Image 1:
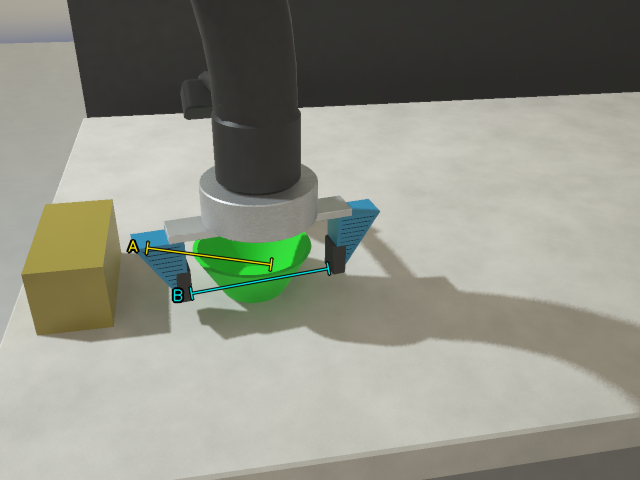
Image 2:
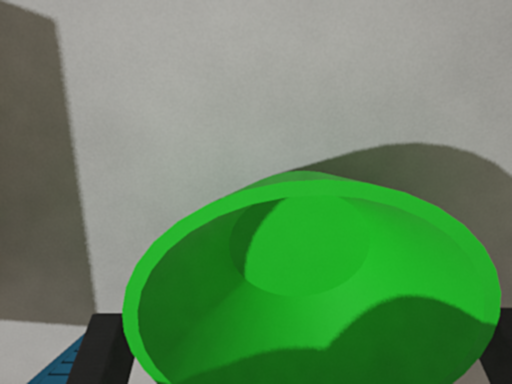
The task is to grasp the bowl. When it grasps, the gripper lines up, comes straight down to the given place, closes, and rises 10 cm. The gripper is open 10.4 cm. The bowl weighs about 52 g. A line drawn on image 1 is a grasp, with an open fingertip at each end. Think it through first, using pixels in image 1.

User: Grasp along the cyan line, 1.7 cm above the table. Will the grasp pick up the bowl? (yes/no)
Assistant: Open fingertips: (191, 293) and (328, 268)
Way in: clear.
The fingers overlap it by 1.8 cm from their tips.
Width at the pads: 8.2 cm
Once gripped, the pads press on it about 10° from head-on.
Weight: about 52 g
Center of mass: (253, 267), 2.2 cm horizontally from the middle of where it's gripped
The pads can hold that.
Answer: yes
